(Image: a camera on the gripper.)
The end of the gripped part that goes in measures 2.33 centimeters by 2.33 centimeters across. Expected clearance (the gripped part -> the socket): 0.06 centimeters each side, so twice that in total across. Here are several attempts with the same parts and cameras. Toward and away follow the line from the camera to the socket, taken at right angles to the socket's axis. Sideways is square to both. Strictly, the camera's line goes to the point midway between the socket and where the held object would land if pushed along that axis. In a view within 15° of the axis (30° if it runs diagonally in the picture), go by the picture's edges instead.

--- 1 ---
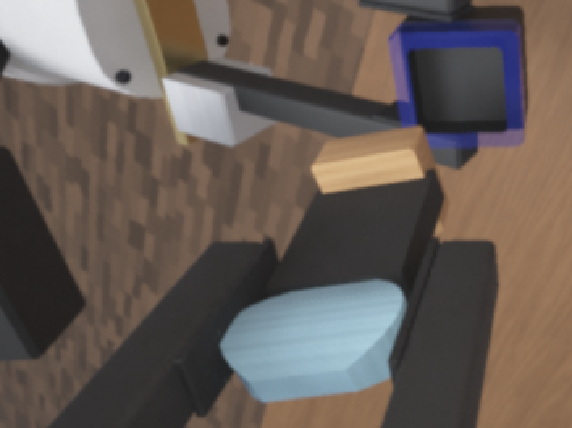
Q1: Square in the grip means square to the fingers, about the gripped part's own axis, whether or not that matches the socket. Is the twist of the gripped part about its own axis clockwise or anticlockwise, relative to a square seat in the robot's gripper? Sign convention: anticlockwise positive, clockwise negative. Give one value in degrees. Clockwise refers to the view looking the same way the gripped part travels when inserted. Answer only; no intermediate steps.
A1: 9
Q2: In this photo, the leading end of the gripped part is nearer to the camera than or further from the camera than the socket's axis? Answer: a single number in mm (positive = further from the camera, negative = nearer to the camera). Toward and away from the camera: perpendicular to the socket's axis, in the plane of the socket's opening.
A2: 15.9
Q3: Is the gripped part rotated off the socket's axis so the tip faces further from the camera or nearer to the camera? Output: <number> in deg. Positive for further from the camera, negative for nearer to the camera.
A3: -3
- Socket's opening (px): [458, 92]

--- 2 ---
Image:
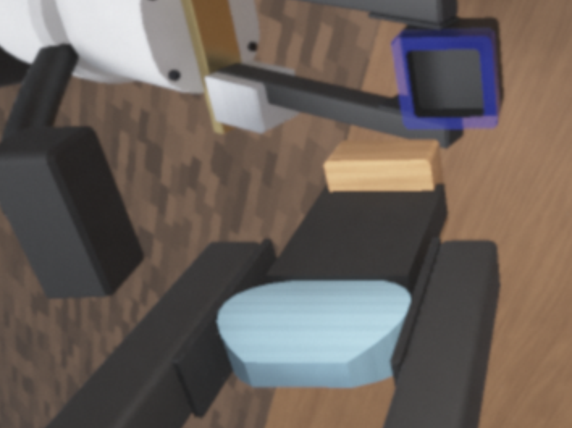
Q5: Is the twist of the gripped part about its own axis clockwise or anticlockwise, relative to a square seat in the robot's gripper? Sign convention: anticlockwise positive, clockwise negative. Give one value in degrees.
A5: 0
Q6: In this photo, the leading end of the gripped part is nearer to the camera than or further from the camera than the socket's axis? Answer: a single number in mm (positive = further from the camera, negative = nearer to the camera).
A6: 0.0
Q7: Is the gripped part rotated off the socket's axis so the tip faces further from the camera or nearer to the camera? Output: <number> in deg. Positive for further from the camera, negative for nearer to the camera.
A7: 0
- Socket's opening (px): [445, 84]

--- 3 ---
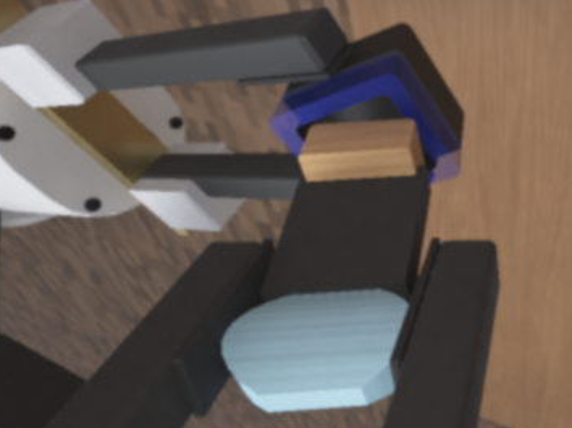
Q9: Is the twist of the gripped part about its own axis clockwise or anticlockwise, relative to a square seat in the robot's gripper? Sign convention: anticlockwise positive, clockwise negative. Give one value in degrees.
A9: -1
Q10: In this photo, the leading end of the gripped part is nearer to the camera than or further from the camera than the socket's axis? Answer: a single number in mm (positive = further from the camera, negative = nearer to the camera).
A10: 0.7
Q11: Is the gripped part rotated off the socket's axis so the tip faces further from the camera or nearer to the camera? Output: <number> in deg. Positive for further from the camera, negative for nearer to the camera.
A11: 0
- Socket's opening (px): [368, 148]

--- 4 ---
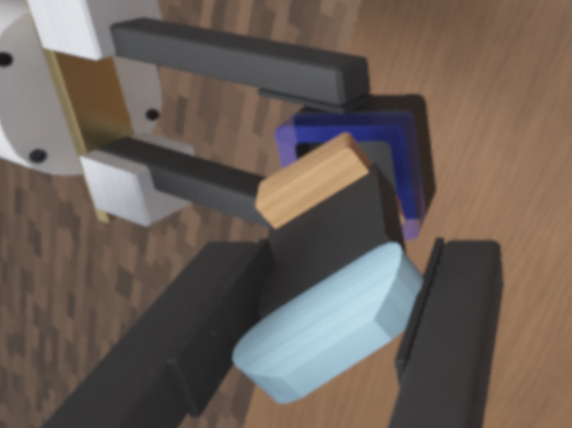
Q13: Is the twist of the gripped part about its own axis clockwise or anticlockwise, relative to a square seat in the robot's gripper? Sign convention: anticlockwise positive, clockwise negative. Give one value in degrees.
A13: 25
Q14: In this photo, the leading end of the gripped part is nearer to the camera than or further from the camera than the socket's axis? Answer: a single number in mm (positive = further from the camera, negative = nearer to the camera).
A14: -2.8
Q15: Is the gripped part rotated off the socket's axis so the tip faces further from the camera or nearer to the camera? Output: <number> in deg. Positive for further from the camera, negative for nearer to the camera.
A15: 14
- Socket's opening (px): [348, 185]

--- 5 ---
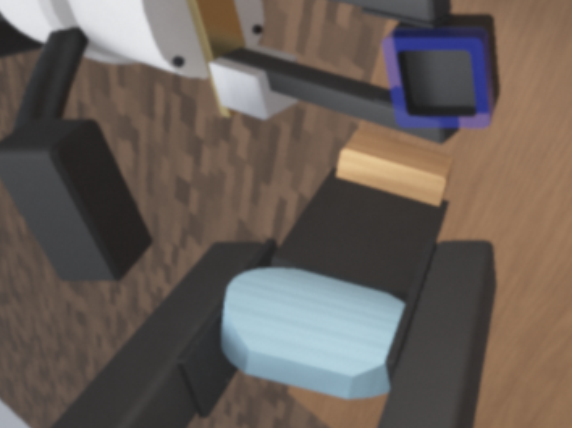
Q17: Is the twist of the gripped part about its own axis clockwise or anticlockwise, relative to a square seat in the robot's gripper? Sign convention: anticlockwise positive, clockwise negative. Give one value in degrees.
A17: -20
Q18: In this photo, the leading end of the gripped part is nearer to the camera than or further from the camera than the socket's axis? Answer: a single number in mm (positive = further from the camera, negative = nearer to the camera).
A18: -6.2
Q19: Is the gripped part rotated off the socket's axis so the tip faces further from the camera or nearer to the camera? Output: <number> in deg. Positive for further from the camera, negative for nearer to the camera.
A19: 5
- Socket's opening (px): [437, 84]

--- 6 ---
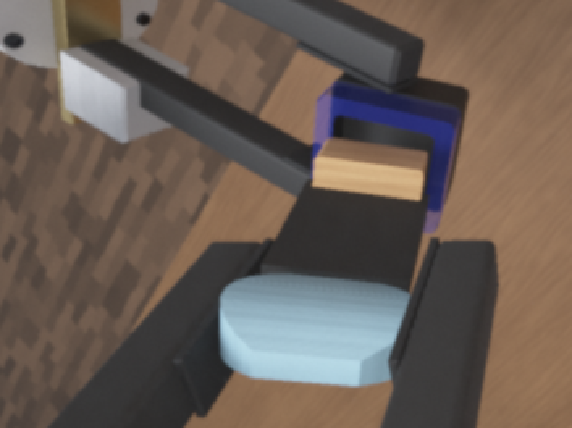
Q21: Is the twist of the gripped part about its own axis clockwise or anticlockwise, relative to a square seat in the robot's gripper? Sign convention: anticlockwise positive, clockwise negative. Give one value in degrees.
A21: -14
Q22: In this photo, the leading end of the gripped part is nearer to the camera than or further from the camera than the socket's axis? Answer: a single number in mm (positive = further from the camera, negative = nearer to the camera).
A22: 2.0
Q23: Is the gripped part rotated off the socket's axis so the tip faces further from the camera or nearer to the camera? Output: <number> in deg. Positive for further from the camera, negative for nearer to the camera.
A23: 5
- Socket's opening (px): [379, 168]

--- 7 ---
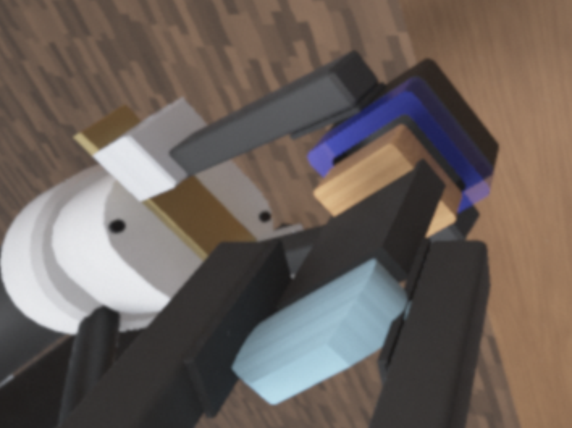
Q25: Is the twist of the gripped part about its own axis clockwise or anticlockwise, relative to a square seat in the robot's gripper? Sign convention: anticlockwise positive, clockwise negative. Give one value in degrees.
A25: 32
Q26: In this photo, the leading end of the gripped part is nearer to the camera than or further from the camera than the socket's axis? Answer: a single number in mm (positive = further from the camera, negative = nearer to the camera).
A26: 0.3
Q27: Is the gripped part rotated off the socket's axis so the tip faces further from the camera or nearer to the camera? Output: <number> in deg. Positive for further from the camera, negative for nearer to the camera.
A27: 0
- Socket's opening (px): [399, 174]

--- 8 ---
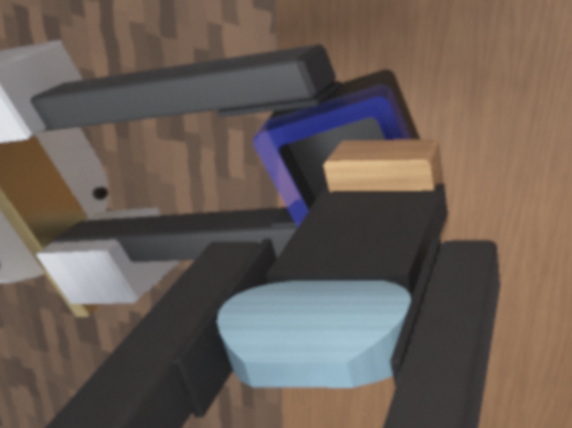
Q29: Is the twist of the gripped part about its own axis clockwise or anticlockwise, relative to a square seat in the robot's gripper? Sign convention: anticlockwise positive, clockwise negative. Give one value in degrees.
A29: 0
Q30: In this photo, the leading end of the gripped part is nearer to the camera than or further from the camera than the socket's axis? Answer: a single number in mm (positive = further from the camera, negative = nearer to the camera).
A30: -3.6
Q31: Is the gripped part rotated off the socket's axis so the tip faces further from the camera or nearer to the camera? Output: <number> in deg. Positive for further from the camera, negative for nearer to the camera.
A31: -7
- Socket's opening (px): [345, 174]
